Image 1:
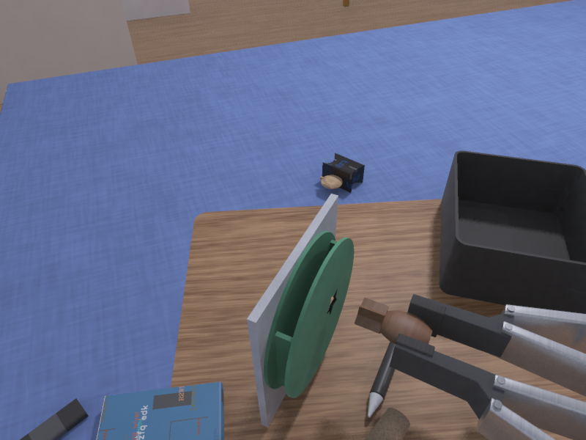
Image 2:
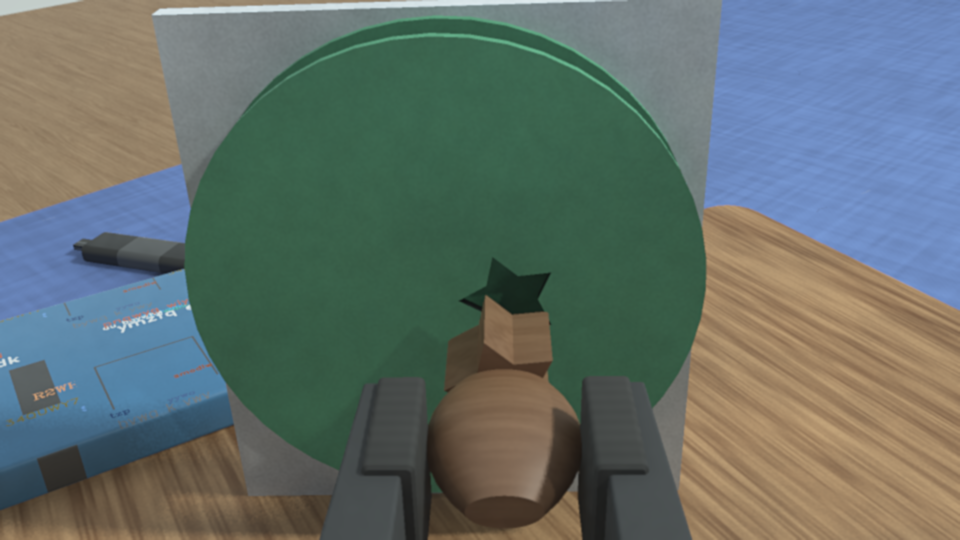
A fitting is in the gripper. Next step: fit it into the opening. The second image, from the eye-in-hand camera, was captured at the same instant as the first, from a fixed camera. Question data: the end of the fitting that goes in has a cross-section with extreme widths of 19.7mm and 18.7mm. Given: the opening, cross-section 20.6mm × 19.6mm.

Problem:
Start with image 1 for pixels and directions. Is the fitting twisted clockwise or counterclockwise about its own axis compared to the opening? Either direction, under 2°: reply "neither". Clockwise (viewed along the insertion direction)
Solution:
neither
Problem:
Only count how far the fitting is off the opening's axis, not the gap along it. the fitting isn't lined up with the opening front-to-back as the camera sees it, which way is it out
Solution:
forward, toward the camera
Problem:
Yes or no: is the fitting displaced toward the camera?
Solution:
Yes
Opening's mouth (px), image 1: (332, 303)
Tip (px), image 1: (359, 312)
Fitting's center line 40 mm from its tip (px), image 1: (419, 334)
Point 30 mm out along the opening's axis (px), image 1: (374, 318)
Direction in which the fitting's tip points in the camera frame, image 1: [-0.90, -0.29, 0.33]
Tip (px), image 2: (503, 338)
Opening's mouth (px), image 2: (509, 299)
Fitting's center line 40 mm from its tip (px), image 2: (504, 481)
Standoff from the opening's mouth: 20 mm
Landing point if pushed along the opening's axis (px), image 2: (502, 287)
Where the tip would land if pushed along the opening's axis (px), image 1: (331, 301)
